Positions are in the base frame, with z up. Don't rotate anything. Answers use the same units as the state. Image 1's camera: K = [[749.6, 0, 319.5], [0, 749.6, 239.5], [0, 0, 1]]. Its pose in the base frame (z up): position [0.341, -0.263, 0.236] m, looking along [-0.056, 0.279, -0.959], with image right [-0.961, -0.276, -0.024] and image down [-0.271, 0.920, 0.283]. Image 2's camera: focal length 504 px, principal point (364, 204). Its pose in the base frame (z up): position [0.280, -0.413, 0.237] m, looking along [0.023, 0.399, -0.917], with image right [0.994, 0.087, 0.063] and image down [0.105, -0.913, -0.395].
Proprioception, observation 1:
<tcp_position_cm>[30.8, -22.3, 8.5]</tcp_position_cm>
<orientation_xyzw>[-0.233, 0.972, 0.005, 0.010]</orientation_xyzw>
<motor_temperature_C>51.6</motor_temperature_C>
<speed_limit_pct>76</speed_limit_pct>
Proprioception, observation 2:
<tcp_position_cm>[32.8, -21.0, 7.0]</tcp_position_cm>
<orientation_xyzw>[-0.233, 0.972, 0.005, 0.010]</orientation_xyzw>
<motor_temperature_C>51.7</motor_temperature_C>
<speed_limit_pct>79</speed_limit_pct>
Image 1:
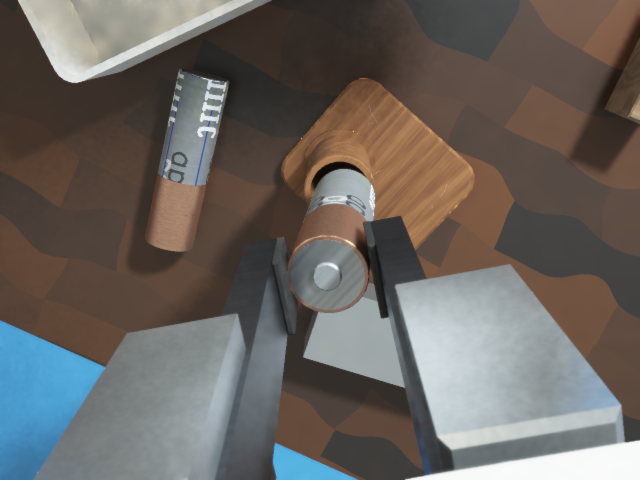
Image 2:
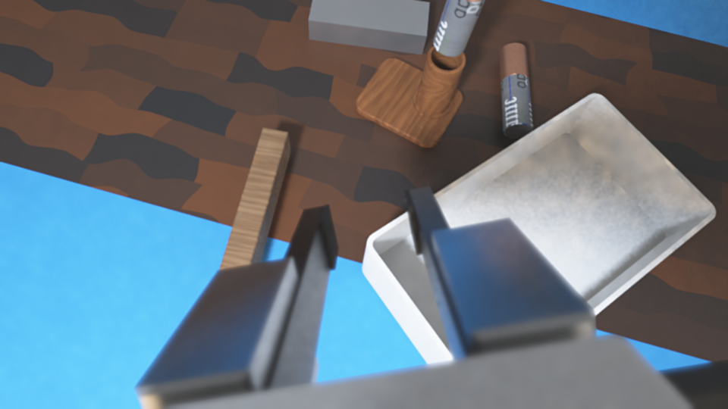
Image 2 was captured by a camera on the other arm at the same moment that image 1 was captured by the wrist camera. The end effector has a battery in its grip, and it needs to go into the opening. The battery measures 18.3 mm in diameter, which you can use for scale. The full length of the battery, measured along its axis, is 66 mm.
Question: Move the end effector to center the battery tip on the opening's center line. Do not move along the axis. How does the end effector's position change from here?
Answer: [0.1, 0.1, 0.0]
